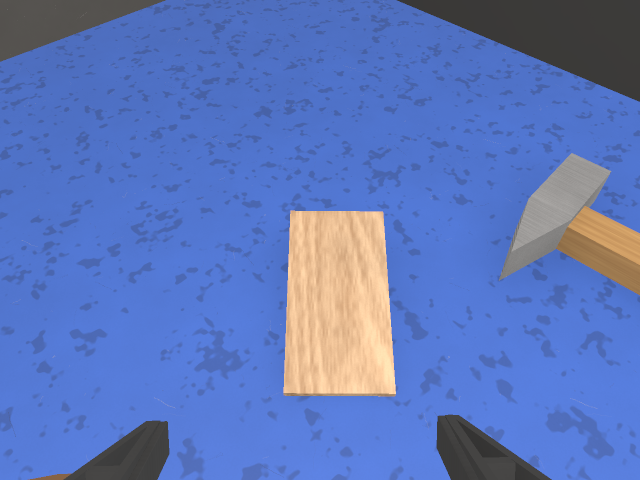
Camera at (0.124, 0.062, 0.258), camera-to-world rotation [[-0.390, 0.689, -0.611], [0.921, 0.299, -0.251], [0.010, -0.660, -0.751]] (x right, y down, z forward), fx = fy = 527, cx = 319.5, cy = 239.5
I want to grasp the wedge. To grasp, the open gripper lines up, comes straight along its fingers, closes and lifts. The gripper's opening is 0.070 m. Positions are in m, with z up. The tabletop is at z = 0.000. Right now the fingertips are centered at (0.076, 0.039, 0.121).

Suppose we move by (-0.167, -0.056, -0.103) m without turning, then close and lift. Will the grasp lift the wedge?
Yes

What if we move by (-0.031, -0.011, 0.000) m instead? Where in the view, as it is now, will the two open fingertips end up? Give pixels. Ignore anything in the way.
(196, 329) and (427, 325)

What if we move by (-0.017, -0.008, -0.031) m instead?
(196, 415) and (408, 411)

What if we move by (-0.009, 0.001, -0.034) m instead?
(211, 451) and (429, 446)

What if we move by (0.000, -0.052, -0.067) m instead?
(88, 449) and (272, 445)

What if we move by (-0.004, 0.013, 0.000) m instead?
(218, 443) and (487, 437)
